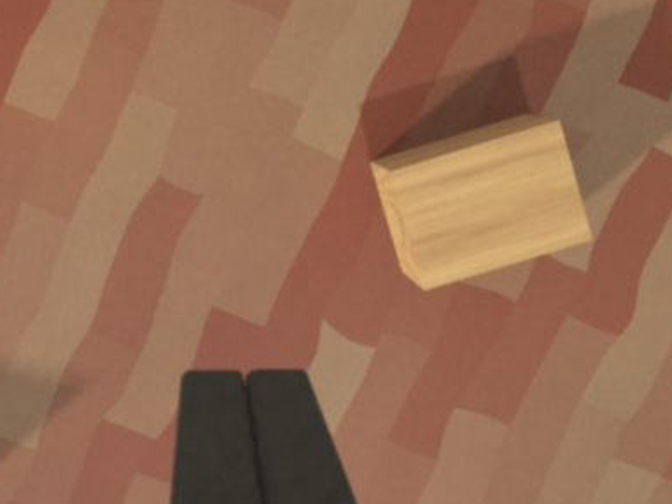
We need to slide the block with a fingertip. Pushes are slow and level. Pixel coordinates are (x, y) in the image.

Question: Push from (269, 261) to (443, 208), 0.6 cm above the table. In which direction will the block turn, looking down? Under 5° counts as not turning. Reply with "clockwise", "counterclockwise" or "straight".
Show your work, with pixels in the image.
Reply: In the image, it goes mostly right.
The center of mass is at (476, 199).
The push's line passes through the center of mass.
Pushing right, through the center of mass, slides it with almost no turn.
Answer: straight
